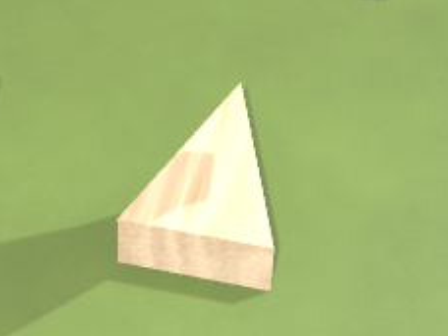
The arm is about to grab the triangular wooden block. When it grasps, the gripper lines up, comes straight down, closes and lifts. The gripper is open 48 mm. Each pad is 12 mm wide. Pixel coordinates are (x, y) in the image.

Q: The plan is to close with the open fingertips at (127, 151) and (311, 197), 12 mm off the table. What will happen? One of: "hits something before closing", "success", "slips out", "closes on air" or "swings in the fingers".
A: success
